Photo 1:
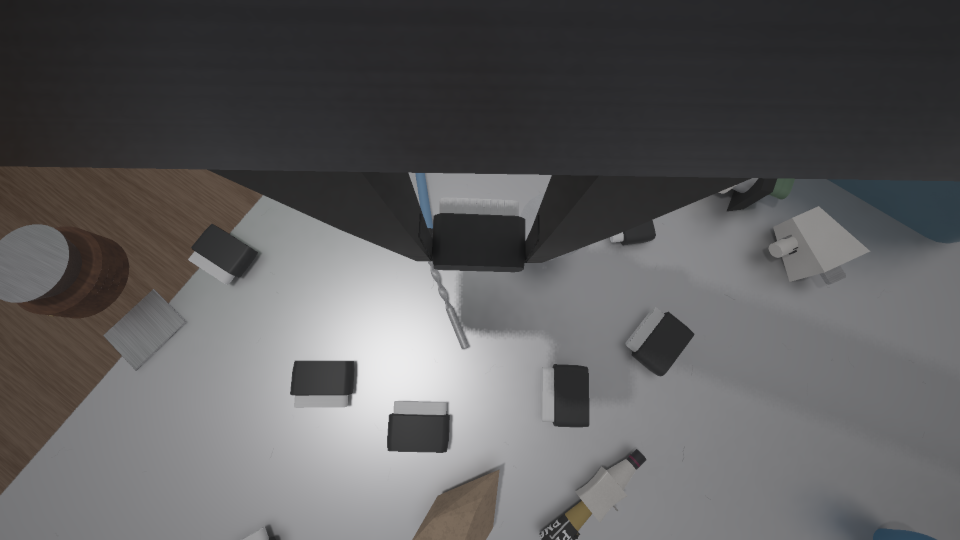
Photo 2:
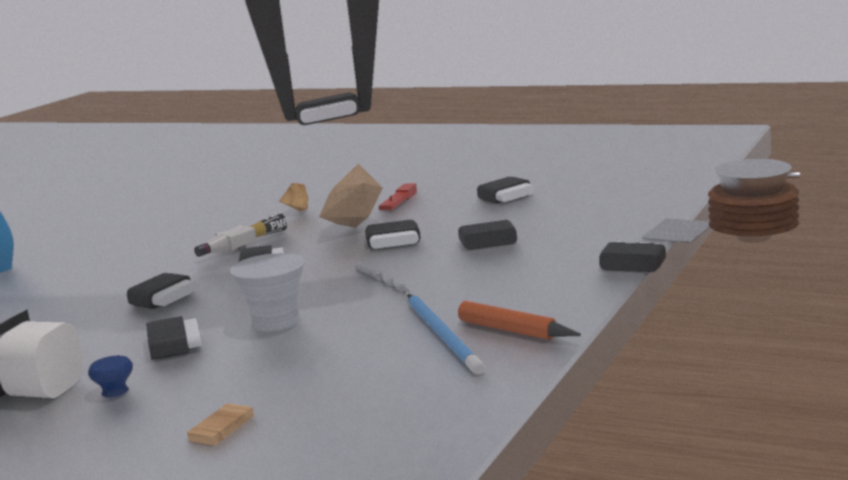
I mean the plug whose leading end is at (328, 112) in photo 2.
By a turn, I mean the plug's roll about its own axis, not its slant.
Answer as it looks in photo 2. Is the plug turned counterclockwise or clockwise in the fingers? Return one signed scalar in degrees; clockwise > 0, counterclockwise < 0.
-5
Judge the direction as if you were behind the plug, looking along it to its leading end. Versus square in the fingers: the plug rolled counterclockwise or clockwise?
Clockwise
